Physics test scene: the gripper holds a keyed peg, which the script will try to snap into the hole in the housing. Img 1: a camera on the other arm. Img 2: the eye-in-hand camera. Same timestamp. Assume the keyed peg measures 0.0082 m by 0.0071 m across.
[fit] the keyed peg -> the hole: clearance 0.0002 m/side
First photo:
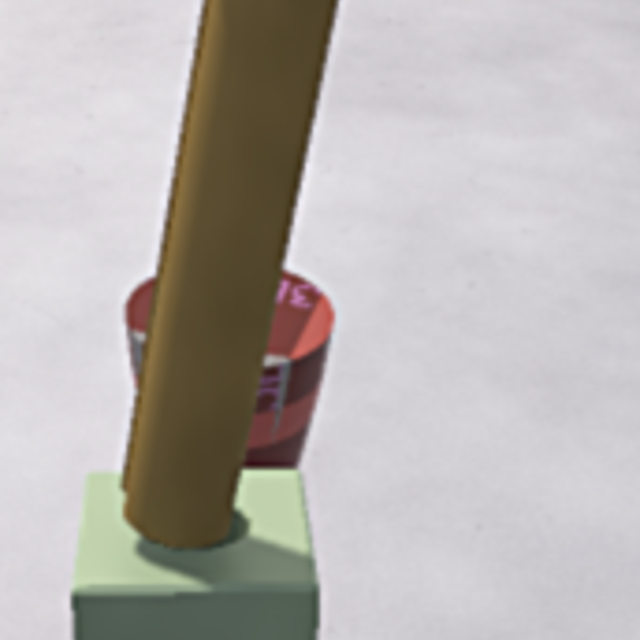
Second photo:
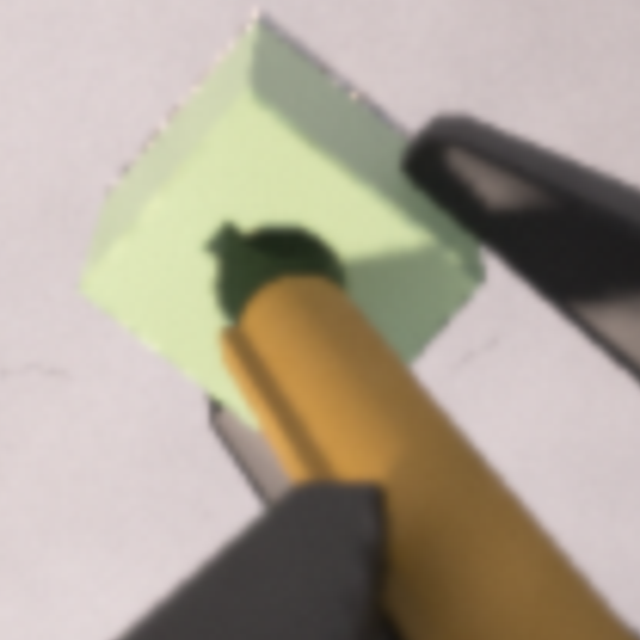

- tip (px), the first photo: [175, 521]
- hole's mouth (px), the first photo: [194, 523]
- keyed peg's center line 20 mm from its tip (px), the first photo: [229, 239]
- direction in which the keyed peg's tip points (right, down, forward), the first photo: [-0.16, 0.81, 0.57]
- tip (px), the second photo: [300, 335]
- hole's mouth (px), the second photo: [281, 286]
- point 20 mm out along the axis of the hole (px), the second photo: [274, 403]
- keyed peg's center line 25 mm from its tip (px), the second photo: [384, 451]
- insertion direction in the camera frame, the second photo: [-0.05, -0.35, 0.93]
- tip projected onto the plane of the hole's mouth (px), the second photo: [300, 327]
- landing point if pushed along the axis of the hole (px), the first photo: [176, 539]
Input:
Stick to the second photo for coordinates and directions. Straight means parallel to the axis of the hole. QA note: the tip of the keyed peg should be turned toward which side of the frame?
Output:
Right
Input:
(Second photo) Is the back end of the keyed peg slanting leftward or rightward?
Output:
It slants rightward.
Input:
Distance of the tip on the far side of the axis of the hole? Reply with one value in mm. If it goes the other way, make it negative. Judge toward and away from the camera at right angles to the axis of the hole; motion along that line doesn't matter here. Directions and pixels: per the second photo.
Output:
2.4
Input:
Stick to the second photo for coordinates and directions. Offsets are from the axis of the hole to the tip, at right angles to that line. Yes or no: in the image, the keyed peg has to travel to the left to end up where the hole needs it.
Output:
Yes
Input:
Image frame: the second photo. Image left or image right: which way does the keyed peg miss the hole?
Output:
Image right
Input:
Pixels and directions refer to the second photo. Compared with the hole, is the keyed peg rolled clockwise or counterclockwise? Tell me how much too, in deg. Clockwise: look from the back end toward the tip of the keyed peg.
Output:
42° counterclockwise
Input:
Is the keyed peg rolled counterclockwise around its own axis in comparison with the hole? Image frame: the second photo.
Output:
yes
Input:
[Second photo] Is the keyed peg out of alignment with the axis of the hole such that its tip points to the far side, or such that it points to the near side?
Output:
far side
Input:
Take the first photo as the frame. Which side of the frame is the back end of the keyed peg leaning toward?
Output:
Right
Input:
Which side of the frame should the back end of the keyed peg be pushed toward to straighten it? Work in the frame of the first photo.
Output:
Left
